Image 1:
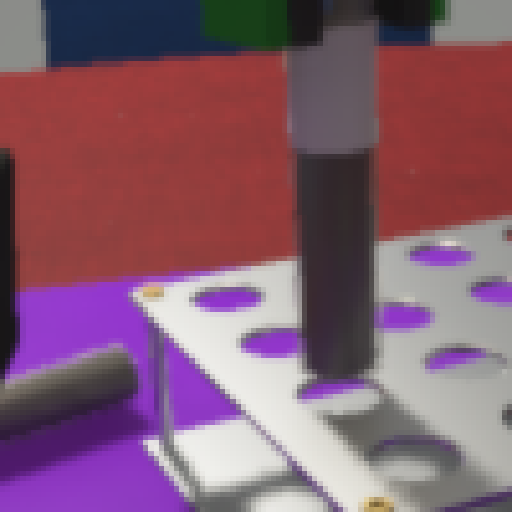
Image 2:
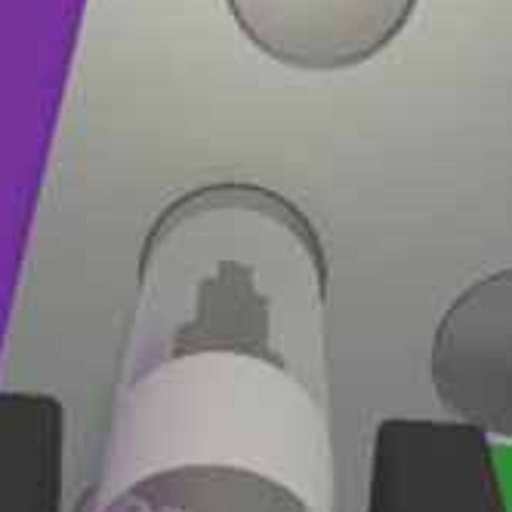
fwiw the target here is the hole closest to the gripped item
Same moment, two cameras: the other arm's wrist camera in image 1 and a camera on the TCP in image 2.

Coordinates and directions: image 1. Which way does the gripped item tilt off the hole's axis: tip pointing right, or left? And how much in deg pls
0.0 degrees
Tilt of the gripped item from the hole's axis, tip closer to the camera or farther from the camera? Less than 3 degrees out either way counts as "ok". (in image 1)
ok
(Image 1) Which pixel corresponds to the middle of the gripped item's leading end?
(339, 367)
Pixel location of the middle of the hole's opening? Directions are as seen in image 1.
(340, 392)
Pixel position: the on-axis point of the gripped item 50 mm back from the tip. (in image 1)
(333, 163)
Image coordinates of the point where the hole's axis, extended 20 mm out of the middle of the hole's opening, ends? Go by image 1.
(338, 315)
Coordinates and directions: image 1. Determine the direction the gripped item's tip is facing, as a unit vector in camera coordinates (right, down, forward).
[0.04, 0.93, 0.38]
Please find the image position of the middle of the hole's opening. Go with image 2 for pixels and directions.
(232, 276)
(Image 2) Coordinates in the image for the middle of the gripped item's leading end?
(231, 293)
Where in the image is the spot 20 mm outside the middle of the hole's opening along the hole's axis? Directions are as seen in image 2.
(228, 325)
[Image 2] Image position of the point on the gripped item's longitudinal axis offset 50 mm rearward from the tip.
(219, 442)
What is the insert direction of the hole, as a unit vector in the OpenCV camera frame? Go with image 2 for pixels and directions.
[0.02, -0.42, 0.91]
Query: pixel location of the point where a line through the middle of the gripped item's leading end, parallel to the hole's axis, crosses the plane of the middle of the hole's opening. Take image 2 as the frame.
(232, 277)
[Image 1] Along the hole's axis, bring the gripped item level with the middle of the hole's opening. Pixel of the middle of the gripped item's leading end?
(340, 393)
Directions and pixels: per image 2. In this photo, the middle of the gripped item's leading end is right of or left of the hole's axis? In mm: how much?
0.0 mm
